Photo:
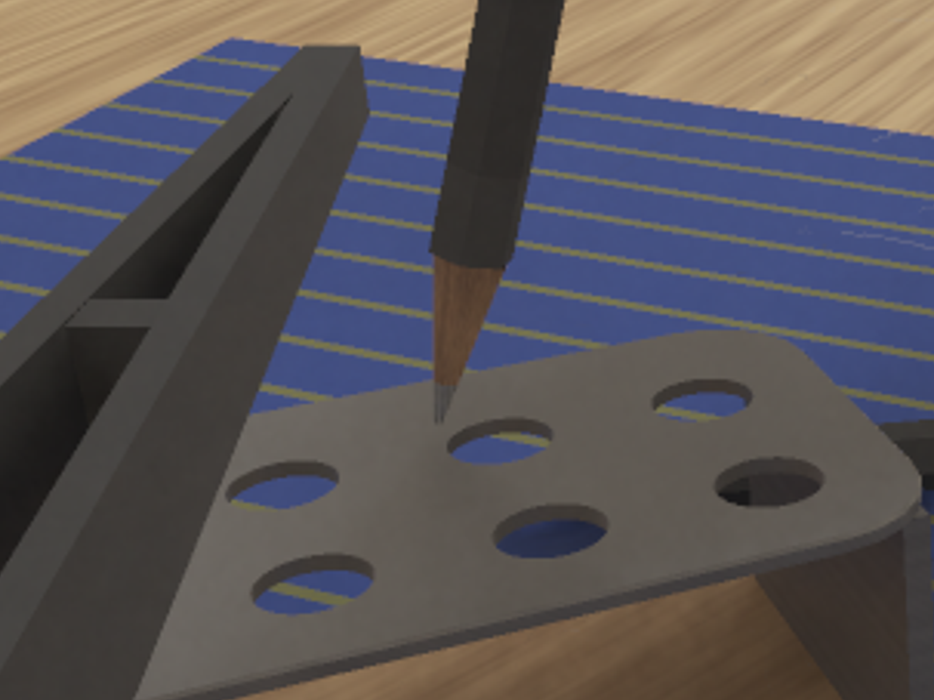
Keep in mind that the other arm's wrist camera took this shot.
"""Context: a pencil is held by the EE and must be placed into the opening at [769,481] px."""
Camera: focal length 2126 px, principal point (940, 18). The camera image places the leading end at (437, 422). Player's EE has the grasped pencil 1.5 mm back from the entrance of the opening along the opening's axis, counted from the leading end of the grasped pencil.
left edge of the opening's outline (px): (713, 488)
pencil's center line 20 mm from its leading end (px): (471, 253)
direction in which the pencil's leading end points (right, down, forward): [-0.22, 0.96, 0.16]
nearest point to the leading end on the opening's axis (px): (768, 468)
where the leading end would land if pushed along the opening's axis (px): (438, 434)
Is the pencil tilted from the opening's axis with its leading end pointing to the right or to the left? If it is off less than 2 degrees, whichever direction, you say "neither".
left
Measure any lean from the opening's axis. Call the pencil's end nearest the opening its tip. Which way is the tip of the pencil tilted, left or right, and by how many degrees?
Left, 15 degrees
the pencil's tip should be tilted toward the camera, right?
no
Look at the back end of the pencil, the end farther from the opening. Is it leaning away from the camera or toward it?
Away
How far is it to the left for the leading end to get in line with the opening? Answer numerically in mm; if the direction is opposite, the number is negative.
-34.8
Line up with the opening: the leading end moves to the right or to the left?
right
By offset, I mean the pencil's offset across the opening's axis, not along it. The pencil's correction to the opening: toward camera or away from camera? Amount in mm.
Toward camera, 20.8 mm.
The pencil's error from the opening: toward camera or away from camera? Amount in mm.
Away from camera, 20.8 mm.
